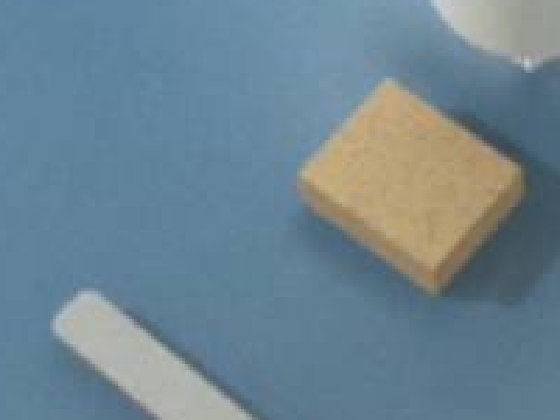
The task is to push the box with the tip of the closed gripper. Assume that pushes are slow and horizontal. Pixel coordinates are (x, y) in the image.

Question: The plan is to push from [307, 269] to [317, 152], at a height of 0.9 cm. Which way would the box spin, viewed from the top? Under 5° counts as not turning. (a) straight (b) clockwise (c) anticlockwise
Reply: b
